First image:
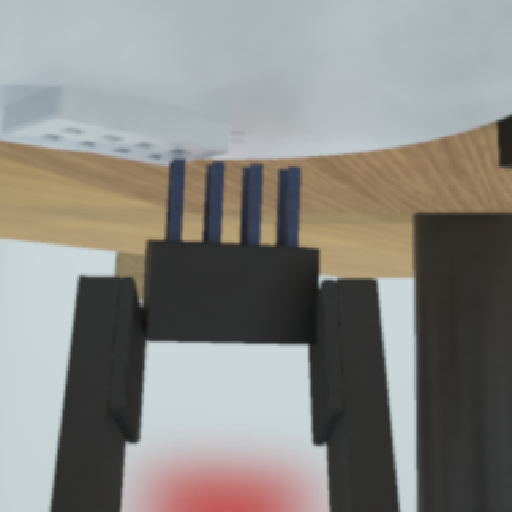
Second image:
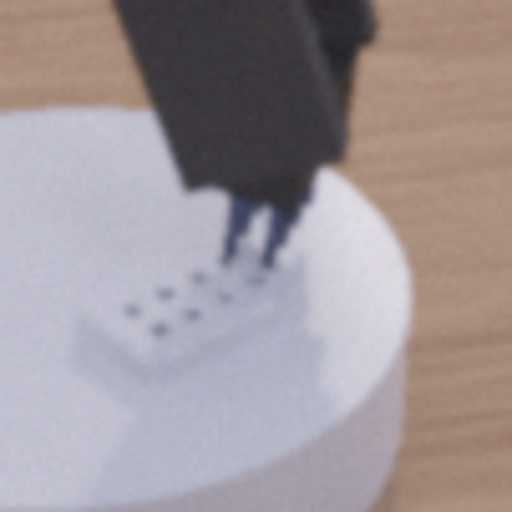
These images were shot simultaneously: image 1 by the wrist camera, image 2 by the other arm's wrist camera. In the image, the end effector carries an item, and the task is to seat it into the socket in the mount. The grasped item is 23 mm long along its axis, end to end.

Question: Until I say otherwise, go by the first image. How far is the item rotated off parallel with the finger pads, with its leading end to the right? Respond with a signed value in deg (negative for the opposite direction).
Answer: 2
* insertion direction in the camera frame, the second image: [-0.06, 0.84, 0.54]
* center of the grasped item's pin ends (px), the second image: (269, 228)
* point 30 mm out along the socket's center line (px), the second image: (194, 77)
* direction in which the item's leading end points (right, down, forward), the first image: [0.05, -0.99, 0.14]
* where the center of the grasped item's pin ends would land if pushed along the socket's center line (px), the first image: (234, 160)
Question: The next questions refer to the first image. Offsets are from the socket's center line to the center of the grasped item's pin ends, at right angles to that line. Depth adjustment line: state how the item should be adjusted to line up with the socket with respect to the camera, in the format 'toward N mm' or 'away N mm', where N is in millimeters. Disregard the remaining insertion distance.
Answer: toward 5.5 mm
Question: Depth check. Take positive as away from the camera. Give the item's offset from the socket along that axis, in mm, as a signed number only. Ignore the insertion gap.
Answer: +5.5
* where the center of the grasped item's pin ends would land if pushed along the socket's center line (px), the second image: (269, 232)
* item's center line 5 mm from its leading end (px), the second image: (273, 196)
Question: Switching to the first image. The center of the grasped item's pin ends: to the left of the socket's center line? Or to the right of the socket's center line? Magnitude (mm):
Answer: 15.1 mm right
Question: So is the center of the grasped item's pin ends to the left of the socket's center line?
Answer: no
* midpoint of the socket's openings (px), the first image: (118, 145)
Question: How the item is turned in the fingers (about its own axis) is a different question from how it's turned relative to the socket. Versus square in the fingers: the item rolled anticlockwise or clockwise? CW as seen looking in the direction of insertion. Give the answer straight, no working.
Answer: clockwise
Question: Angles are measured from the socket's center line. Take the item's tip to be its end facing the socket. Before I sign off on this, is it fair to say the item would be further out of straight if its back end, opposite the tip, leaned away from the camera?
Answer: Yes
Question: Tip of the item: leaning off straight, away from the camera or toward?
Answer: Toward
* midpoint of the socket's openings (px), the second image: (195, 294)
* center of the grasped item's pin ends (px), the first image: (234, 164)
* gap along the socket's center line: 0.6 mm
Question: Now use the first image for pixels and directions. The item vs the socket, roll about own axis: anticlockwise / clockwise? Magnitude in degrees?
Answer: 29 deg anticlockwise
